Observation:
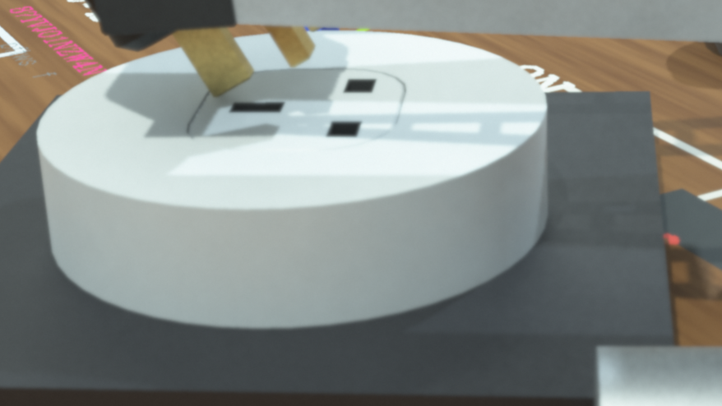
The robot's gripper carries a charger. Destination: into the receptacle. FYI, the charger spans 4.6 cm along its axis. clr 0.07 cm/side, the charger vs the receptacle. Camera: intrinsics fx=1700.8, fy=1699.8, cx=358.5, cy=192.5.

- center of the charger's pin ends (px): [269, 66]
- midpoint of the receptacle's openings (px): [298, 107]
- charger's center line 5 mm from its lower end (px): [254, 42]
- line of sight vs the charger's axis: 81°
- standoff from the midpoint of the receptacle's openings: 5.5 mm
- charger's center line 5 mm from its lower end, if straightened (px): [267, 39]
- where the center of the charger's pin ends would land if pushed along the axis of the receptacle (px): [272, 95]

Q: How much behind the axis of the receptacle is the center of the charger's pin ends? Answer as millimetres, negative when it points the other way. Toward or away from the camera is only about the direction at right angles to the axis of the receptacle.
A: 7.3

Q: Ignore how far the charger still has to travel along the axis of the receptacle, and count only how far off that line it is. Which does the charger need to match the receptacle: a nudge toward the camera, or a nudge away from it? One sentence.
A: It needs a nudge toward the camera.

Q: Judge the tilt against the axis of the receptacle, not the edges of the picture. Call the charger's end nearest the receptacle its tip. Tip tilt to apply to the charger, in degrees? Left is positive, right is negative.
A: +28°

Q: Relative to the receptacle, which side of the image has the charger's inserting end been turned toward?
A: Right

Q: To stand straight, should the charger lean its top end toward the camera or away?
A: toward

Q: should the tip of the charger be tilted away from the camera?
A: yes

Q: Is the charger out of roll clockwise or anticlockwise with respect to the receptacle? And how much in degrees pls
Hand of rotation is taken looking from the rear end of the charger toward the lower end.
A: 0°
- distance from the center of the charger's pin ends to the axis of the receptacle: 8.6 mm
